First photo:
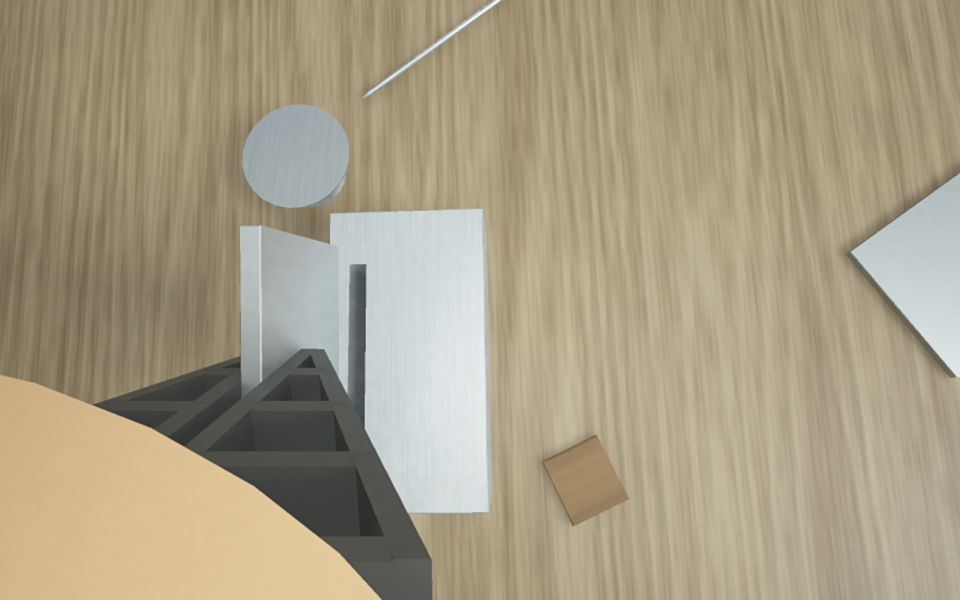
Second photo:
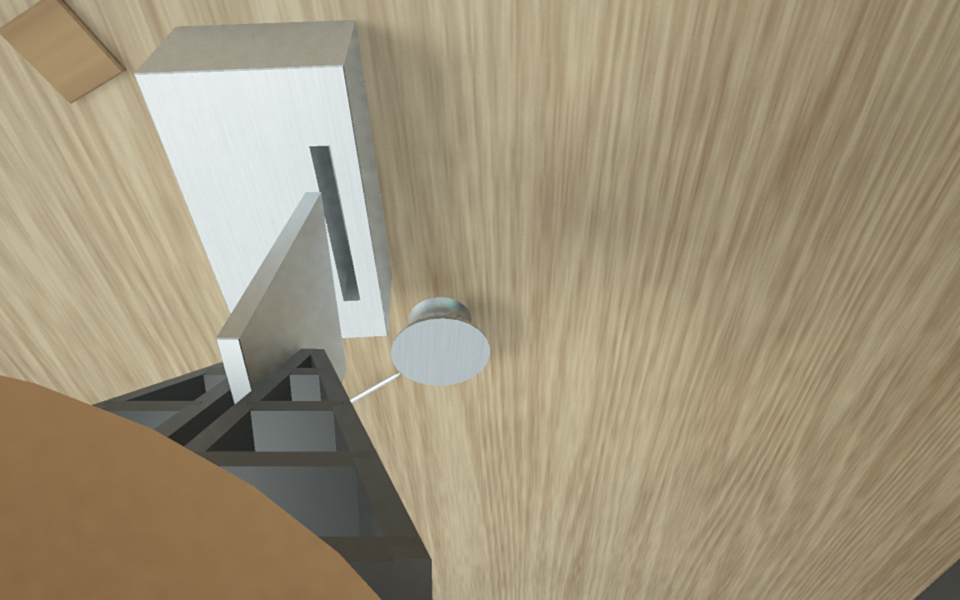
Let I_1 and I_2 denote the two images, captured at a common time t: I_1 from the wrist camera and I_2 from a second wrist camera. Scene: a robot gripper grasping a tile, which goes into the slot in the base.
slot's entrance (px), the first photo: (356, 351)
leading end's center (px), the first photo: (332, 346)
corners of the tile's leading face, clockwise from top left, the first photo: (324, 246), (338, 246), (339, 445), (325, 445)
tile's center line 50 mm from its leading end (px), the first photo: (261, 376)
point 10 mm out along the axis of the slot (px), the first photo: (347, 349)
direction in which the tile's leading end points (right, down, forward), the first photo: [0.00, -0.02, 1.00]
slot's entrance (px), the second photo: (337, 231)
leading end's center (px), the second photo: (328, 287)
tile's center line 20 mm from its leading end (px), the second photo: (308, 336)
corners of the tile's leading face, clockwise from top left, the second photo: (305, 191), (321, 191), (346, 368), (333, 368)
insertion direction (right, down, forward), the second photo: [-0.06, -0.67, 0.74]
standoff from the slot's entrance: 23 mm
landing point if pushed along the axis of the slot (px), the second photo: (338, 230)
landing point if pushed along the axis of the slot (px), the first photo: (355, 352)

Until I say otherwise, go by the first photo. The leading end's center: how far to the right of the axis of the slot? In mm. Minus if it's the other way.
0

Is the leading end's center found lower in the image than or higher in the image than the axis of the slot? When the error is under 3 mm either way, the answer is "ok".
ok

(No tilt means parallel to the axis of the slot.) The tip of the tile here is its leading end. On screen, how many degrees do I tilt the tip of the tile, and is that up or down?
10°, down

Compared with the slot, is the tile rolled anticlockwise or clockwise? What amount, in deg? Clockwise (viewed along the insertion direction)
clockwise, 1 degree

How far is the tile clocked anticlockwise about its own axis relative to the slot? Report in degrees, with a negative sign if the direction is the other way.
-1

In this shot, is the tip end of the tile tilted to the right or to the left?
It's tilted to the left.

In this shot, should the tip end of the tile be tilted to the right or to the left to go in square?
It should be tilted to the right.

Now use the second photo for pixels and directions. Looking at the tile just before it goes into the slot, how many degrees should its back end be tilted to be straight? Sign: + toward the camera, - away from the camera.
-9°

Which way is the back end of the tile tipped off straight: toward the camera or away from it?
The back end is tipped toward the camera.
